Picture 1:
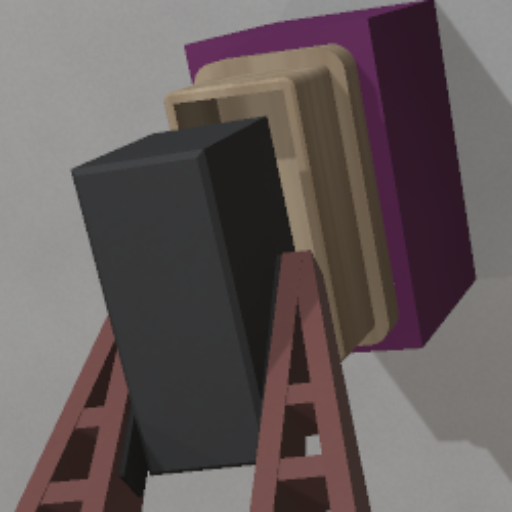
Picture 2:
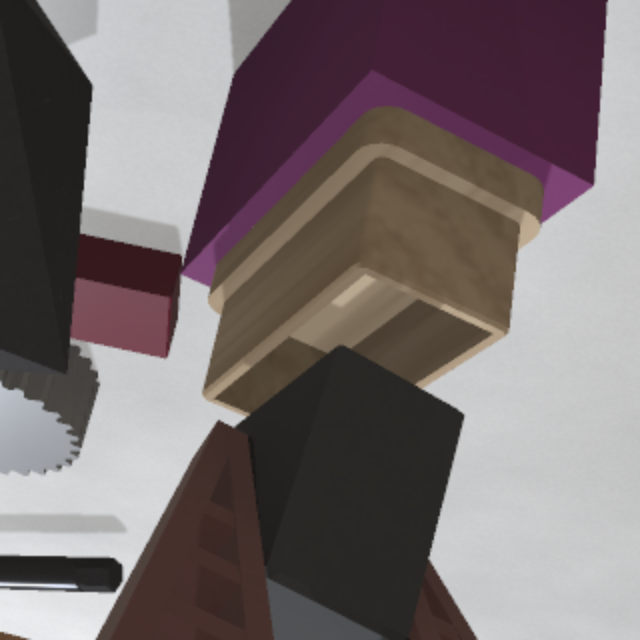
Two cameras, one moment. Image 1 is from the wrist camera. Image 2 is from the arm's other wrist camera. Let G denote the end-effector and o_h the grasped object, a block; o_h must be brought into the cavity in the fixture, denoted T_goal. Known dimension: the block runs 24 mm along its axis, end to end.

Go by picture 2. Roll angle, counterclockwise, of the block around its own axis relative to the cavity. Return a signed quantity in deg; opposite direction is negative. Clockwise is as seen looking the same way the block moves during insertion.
1
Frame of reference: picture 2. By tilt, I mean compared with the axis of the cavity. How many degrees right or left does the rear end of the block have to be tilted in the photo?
6° right.
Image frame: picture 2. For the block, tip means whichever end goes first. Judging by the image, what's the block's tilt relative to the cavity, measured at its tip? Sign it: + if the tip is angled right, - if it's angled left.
6°
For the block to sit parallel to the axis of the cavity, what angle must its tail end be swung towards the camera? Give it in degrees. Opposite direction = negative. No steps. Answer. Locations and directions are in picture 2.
-3
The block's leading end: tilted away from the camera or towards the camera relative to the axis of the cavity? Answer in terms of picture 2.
Away
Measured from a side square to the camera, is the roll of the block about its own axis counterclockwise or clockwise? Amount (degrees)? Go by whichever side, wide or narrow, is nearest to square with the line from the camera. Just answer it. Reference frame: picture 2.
Clockwise, 21°
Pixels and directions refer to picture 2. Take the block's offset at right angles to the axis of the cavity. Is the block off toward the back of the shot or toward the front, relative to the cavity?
Toward the front
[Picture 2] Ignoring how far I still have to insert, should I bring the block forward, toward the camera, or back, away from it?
I should bring it back.
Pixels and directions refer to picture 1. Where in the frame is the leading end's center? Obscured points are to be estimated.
(242, 261)
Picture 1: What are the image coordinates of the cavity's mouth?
(254, 231)
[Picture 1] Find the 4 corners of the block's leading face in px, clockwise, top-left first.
(161, 137), (264, 121), (318, 380), (221, 391)
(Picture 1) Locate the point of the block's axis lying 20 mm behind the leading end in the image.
(185, 311)
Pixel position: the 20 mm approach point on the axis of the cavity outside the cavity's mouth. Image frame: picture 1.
(184, 276)
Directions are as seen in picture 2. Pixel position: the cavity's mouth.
(341, 369)
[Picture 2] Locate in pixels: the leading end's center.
(318, 433)
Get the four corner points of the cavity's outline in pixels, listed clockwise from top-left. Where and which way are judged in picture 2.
(213, 398), (365, 274), (493, 333), (322, 443)
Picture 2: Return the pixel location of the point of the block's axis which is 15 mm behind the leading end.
(276, 563)
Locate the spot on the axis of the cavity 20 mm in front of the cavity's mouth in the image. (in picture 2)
(310, 540)
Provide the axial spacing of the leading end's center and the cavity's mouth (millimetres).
9.2 mm
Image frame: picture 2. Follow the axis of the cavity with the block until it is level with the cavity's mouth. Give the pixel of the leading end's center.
(332, 357)
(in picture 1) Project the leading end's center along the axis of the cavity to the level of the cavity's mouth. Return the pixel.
(271, 241)
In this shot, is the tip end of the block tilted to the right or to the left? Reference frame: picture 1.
It's tilted to the left.
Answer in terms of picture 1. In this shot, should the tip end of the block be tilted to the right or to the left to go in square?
It should be tilted to the right.
